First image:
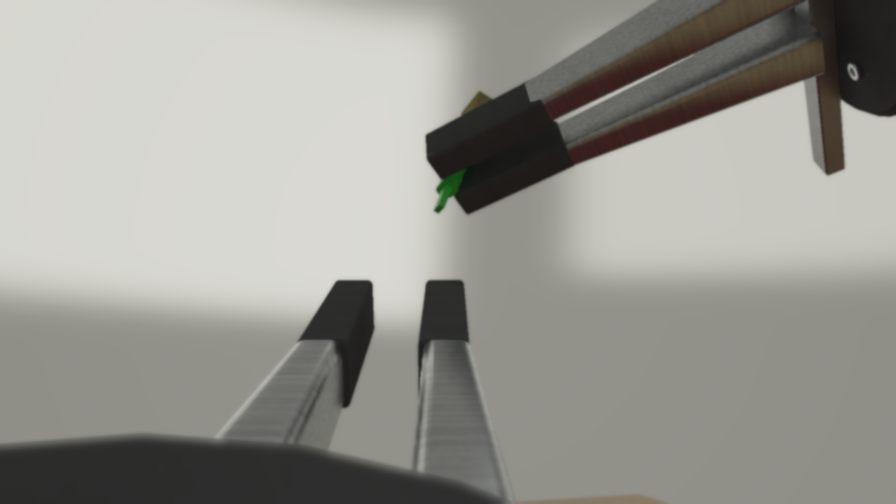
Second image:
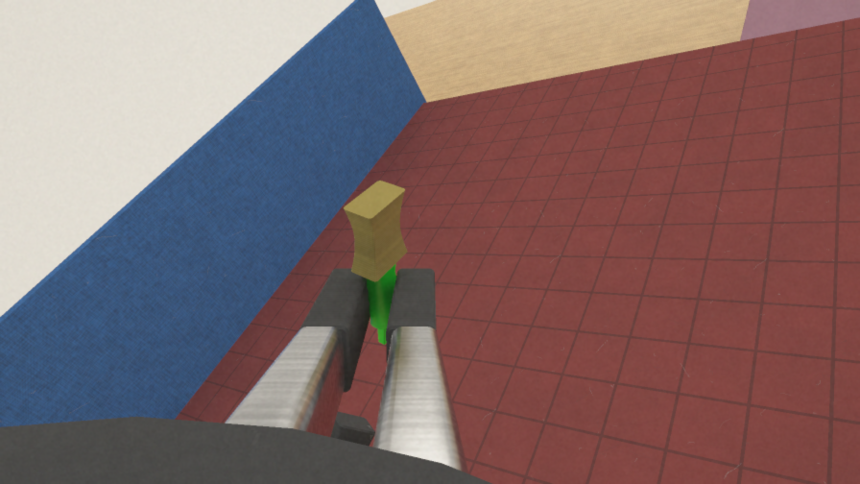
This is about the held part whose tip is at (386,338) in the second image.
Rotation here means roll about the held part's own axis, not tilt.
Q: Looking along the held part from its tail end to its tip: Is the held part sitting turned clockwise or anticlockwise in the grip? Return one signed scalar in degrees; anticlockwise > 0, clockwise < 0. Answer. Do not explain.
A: -32
